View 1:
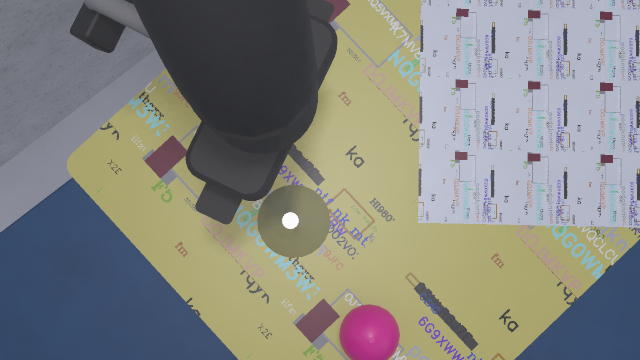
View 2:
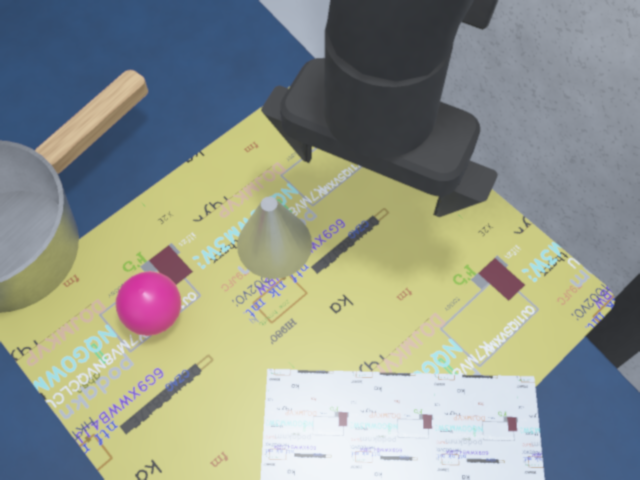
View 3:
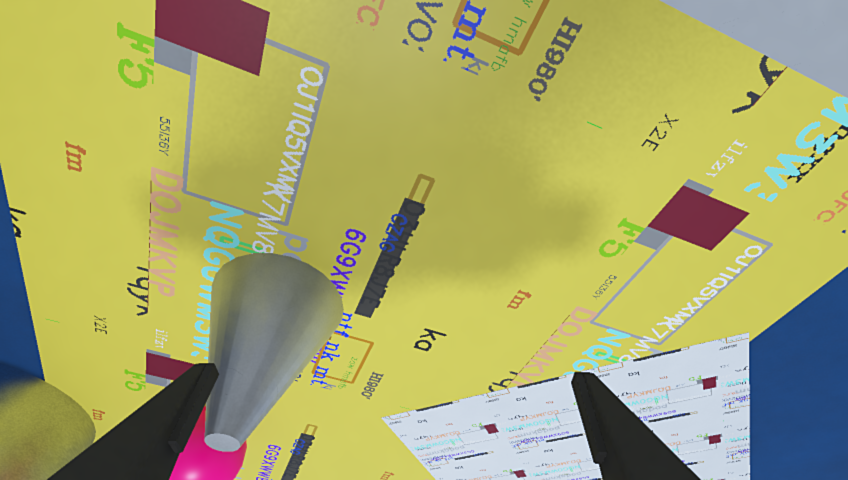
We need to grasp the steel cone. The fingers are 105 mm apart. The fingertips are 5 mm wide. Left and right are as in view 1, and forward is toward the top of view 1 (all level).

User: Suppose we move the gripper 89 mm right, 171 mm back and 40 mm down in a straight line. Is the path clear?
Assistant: Yes
